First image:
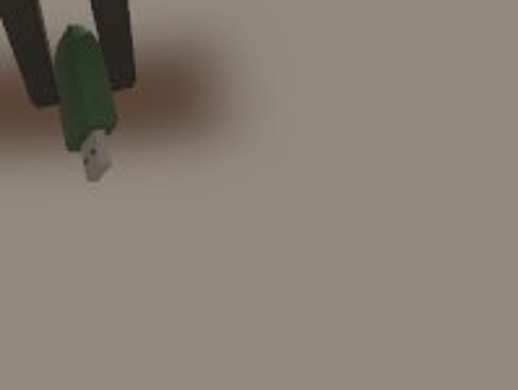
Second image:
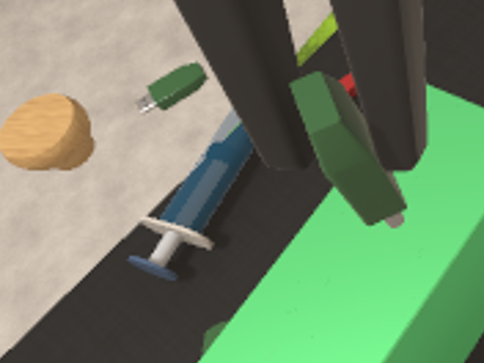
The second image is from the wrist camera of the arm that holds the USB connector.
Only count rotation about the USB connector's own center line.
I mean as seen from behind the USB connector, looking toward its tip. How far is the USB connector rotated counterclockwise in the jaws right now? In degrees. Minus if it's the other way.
30
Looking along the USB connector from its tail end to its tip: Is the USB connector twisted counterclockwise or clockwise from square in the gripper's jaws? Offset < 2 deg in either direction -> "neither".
Counterclockwise
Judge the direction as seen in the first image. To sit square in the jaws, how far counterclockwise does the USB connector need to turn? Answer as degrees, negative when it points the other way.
30
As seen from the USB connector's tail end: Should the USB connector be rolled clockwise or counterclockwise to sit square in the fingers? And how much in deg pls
30 deg clockwise
